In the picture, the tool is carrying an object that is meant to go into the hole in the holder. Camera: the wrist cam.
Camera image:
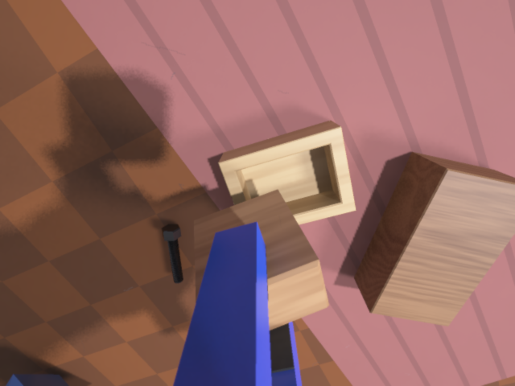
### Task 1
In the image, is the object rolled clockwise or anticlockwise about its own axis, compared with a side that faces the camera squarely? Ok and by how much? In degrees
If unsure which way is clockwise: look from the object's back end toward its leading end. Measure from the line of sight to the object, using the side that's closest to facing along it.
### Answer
Anticlockwise, 4.8 degrees
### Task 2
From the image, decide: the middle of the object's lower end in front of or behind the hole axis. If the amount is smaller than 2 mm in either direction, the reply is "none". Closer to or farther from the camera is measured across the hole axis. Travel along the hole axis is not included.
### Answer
Behind
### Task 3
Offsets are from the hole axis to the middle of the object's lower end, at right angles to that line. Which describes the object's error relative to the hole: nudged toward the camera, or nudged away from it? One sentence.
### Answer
It's nudged away from the camera.
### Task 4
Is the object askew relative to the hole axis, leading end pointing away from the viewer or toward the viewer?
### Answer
Toward
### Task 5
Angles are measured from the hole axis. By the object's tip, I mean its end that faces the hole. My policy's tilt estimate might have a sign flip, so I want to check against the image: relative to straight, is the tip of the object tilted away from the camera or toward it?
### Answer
The tip is tilted toward the camera.
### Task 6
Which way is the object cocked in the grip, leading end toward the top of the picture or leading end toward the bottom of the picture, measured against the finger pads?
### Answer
Up
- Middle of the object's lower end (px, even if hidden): [244, 223]
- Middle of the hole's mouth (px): [289, 187]
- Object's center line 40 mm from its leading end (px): [266, 298]
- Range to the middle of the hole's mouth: 12.1 cm
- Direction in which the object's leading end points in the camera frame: [-0.22, -0.50, 0.84]
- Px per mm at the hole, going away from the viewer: 2.0
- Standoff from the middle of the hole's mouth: 10 mm
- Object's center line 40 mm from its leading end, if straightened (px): [235, 289]
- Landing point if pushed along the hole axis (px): [245, 213]
